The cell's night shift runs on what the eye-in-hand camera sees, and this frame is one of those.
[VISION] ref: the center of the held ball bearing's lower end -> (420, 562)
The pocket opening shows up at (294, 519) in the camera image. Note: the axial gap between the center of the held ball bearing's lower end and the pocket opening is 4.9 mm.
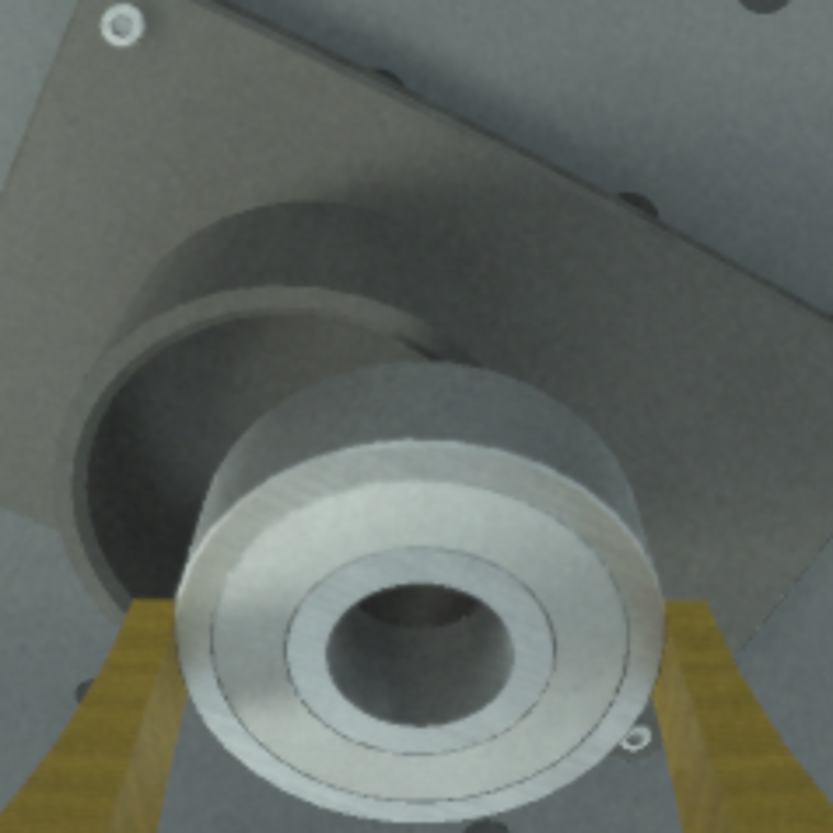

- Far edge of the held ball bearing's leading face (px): (400, 724)

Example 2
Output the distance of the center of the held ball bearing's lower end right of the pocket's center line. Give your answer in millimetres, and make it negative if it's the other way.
11.4

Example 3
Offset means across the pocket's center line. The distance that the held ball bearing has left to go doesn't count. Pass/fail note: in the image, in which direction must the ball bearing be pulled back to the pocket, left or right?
Left
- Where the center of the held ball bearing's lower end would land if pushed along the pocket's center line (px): (420, 531)
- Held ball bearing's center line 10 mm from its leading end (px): (420, 633)
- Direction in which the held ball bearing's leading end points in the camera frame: [0.00, -0.43, 0.90]
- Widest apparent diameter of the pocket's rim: 429 px
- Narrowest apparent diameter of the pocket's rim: 358 px
